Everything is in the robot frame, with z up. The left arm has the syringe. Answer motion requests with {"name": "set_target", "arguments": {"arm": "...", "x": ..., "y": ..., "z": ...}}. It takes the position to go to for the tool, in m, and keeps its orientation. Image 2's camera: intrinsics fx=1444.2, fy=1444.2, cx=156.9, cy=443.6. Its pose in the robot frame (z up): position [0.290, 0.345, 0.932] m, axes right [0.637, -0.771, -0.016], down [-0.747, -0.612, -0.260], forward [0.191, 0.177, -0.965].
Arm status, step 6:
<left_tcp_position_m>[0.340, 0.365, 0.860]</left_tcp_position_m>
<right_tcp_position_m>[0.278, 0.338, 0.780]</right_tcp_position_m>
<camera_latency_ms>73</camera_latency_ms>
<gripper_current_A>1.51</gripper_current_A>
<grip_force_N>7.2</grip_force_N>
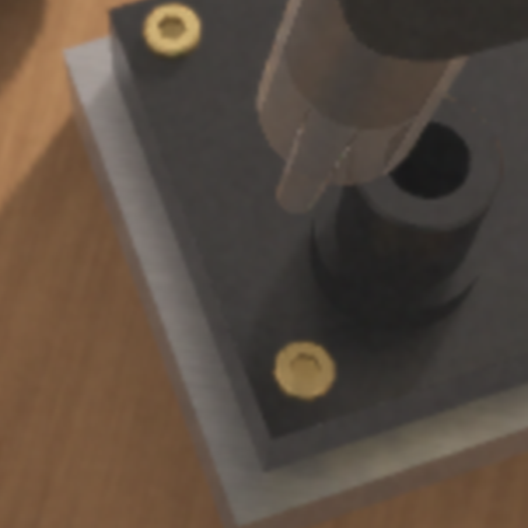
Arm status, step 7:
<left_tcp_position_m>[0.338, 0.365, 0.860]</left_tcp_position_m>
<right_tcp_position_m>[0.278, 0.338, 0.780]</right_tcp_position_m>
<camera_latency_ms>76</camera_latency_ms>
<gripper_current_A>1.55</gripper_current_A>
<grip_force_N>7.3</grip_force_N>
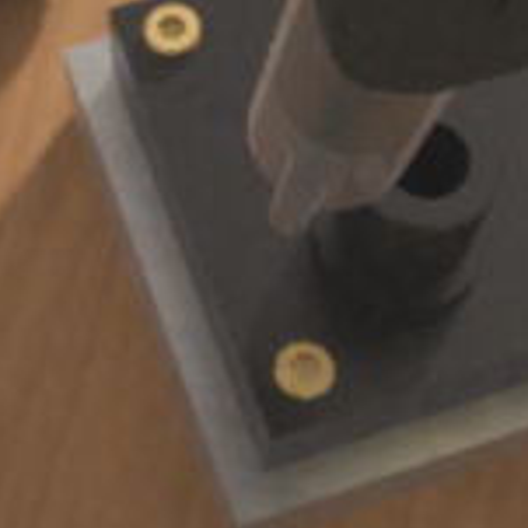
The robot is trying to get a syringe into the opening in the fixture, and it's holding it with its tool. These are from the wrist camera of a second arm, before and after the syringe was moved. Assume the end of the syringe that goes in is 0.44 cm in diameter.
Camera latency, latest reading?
76 ms

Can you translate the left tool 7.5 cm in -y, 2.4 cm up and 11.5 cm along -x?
{"name": "set_target", "arguments": {"arm": "left", "x": 0.223, "y": 0.290, "z": 0.884}}

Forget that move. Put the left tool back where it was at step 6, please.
{"name": "set_target", "arguments": {"arm": "left", "x": 0.340, "y": 0.365, "z": 0.860}}
